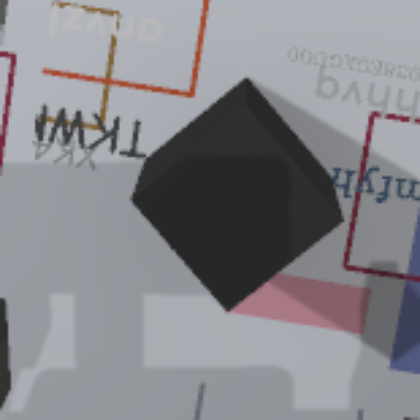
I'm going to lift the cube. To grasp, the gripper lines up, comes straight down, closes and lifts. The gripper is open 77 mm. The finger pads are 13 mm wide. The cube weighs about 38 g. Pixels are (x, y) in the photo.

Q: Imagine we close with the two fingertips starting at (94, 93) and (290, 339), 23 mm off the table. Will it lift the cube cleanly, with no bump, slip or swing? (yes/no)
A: yes
